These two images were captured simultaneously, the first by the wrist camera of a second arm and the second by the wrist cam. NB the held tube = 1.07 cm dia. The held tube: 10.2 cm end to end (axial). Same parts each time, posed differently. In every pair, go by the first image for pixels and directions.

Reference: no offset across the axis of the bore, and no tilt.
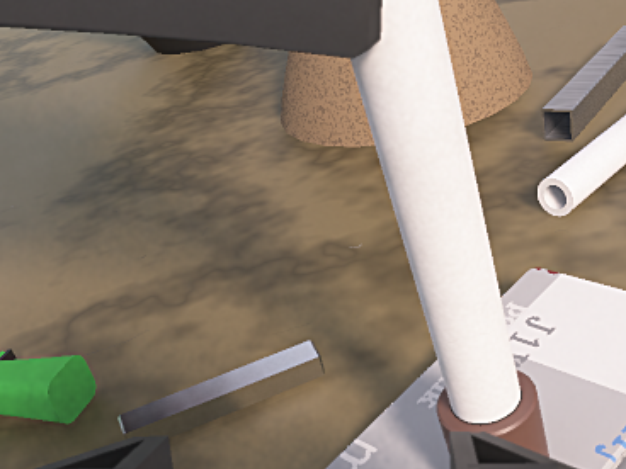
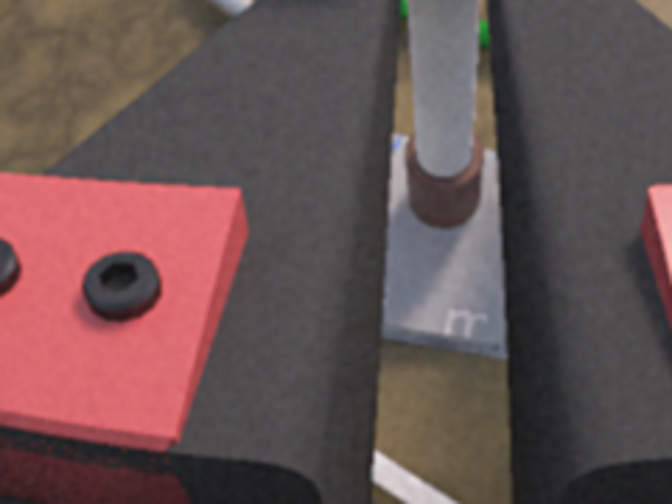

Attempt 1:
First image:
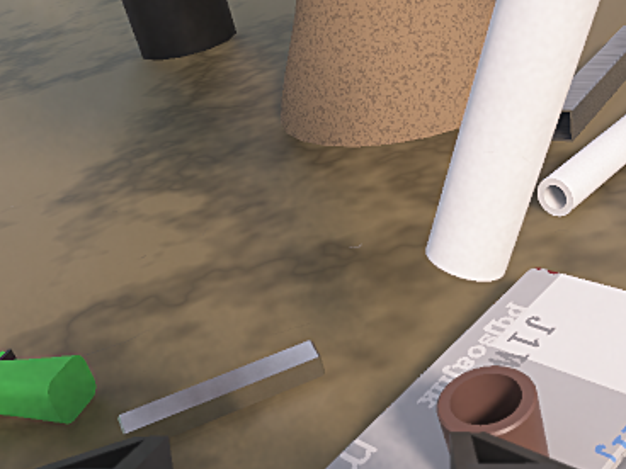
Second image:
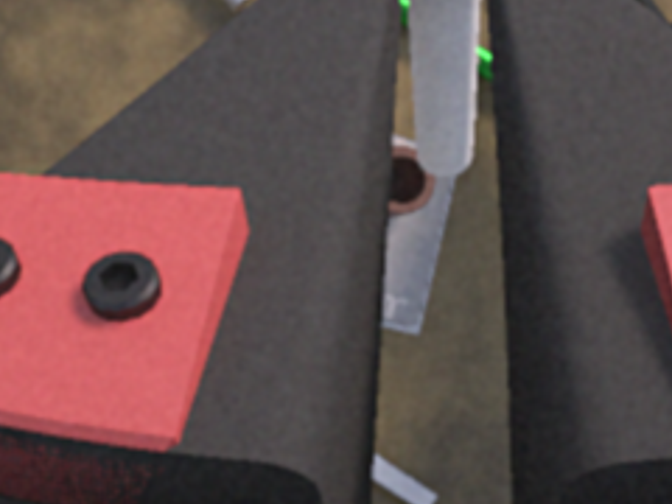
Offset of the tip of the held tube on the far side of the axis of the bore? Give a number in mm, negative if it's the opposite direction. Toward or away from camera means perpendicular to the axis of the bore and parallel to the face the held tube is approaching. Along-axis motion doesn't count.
-1
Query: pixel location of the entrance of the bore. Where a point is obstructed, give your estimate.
[485, 398]
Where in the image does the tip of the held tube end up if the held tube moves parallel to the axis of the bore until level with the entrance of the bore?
[499, 401]
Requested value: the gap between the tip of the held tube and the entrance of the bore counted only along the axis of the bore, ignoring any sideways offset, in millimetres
26 mm

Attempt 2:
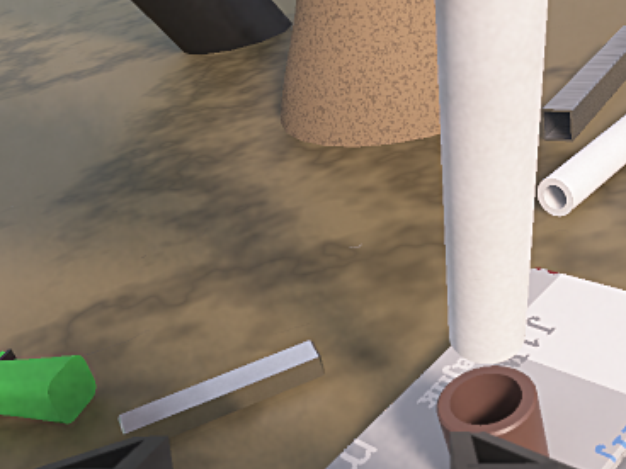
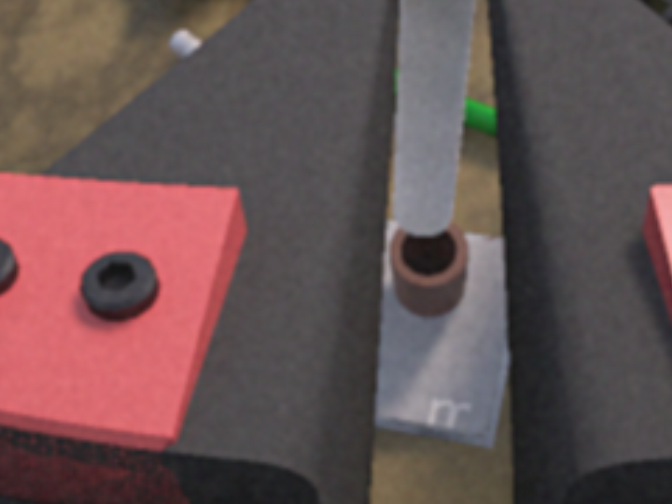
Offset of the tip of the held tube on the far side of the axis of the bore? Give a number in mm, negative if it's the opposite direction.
-1
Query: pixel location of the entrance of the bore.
[485, 398]
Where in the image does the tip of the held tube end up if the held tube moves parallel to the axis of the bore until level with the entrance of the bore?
[501, 397]
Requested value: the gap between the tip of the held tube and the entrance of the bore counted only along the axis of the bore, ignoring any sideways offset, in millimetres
13 mm

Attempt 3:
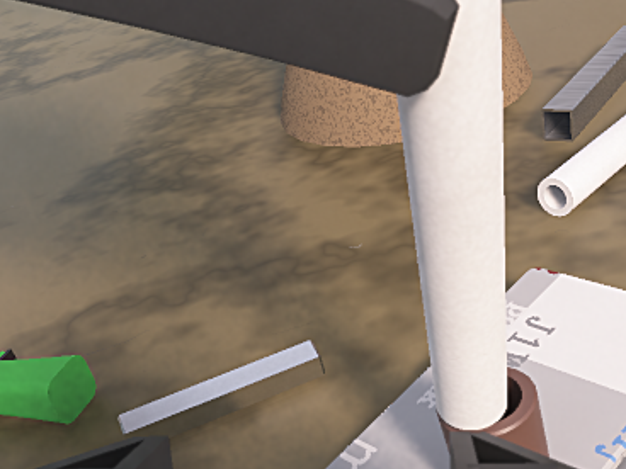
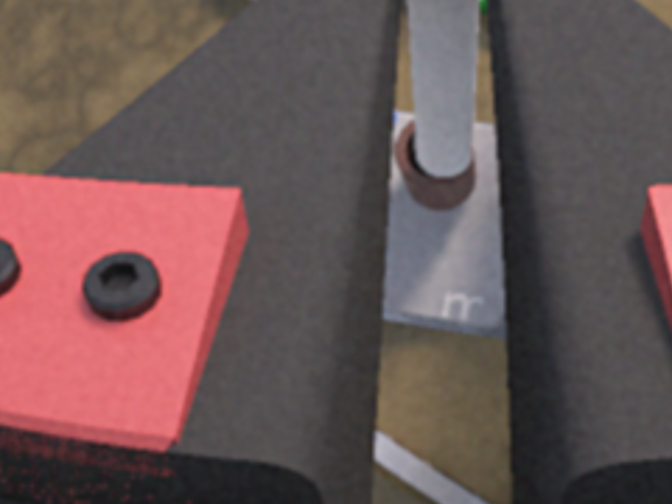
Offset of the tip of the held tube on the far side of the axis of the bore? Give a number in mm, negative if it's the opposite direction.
-1
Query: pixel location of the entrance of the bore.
[485, 398]
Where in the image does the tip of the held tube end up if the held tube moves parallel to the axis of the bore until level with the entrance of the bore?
[473, 407]
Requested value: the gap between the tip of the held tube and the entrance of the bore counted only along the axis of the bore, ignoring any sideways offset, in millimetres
1 mm

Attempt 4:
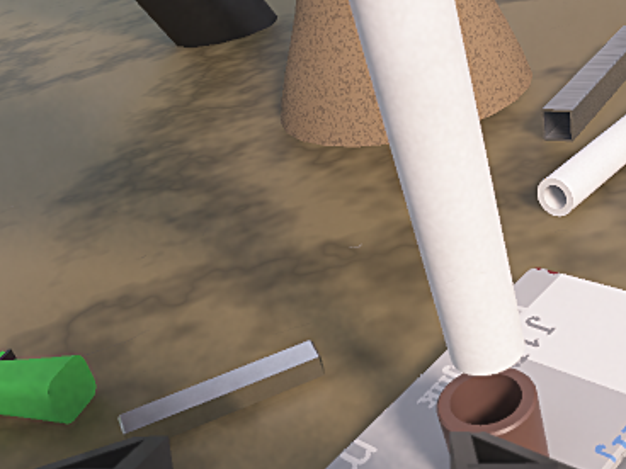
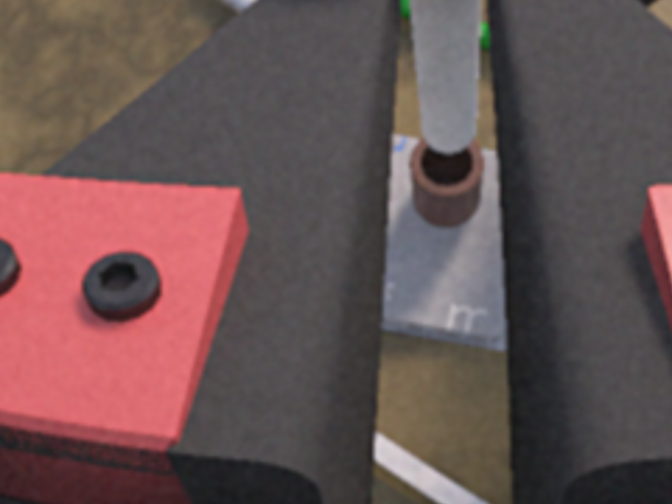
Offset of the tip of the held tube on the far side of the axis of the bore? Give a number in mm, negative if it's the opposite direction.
-2
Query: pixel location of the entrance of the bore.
[485, 398]
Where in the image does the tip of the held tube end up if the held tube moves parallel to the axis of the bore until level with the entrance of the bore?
[500, 403]
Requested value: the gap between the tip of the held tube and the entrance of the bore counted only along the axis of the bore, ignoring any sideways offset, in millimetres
11 mm
